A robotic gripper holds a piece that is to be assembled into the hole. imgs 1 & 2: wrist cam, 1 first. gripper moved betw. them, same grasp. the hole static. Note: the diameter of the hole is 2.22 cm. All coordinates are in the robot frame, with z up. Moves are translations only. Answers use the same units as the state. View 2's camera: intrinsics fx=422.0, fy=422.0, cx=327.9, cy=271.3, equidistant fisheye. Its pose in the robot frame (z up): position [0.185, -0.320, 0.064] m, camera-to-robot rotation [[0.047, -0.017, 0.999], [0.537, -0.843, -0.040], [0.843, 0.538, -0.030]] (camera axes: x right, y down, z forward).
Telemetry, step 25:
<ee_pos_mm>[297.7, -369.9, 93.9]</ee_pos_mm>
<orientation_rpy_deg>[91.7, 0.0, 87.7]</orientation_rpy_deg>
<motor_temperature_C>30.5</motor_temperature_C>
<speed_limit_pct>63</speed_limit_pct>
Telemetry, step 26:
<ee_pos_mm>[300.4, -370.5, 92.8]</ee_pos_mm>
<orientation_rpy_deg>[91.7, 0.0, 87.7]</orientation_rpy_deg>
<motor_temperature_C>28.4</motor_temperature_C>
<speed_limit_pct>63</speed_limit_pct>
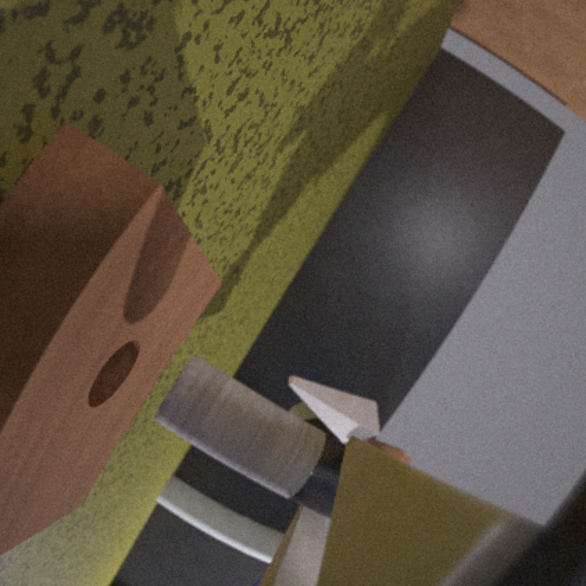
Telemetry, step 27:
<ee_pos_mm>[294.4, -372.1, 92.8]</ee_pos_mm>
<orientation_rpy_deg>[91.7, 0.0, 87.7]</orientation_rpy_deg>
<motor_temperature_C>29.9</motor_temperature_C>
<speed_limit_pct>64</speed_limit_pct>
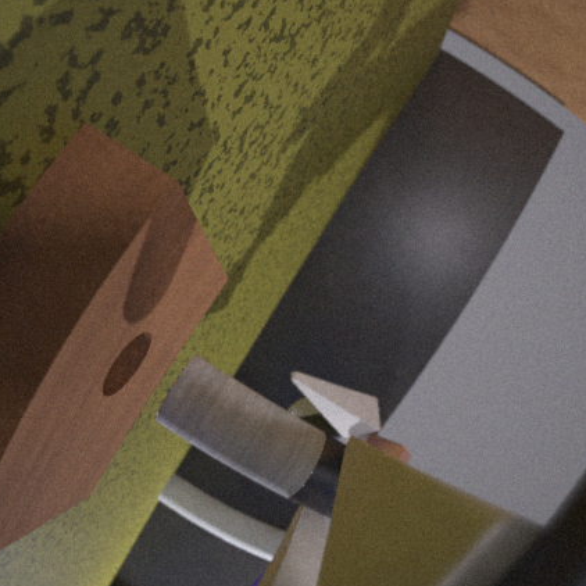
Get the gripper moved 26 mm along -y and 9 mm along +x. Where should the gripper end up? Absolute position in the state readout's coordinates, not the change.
[303.4, -398.1, 92.8]
